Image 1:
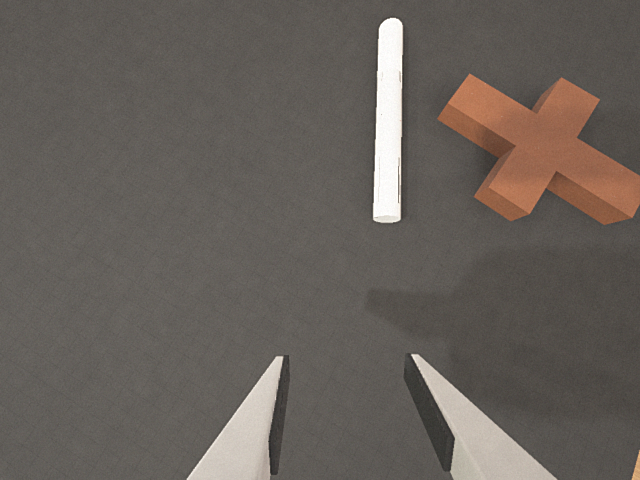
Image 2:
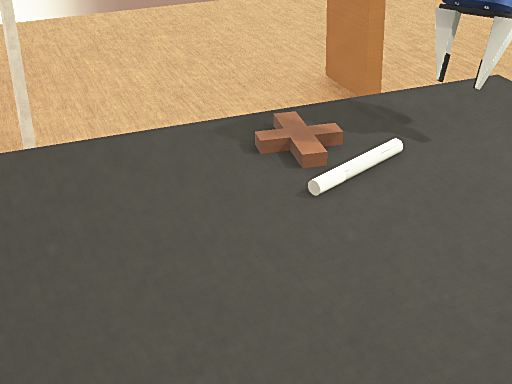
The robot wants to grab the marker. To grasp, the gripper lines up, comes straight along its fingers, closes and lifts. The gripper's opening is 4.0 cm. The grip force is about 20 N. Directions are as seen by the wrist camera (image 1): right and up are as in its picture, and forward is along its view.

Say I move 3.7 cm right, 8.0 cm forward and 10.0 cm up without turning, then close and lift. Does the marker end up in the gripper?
Yes.

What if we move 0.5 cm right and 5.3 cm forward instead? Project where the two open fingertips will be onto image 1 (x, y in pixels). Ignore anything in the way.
(309, 321) and (382, 320)

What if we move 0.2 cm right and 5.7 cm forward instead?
(305, 319) and (377, 318)

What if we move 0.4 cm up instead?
(289, 354) and (404, 353)

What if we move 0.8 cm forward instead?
(292, 356) and (397, 354)

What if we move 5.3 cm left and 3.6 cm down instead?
(136, 469) and (251, 467)

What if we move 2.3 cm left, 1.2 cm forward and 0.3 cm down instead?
(234, 359) and (335, 358)

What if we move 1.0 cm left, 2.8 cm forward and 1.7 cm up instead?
(275, 299) and (363, 298)

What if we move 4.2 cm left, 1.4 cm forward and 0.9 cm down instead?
(189, 373) and (288, 371)
